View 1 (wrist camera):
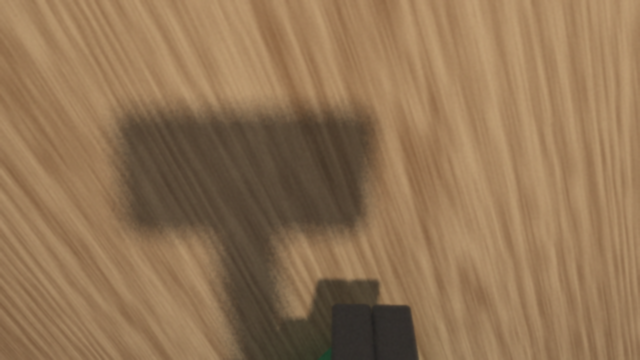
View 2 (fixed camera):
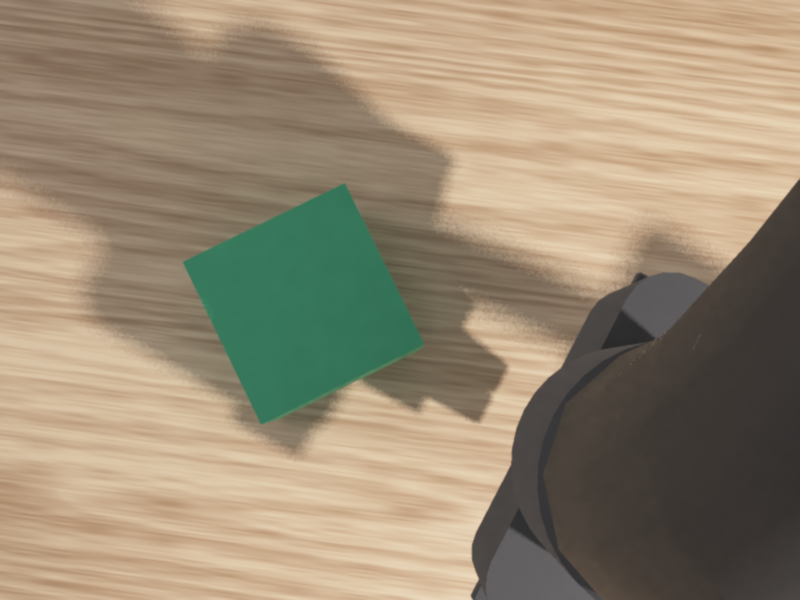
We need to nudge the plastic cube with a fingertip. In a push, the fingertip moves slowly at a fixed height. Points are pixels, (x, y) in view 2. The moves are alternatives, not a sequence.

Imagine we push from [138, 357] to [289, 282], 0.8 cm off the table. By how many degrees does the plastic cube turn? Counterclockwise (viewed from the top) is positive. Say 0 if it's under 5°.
-45

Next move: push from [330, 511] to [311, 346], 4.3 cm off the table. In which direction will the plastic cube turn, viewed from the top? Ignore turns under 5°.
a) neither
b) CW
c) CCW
a
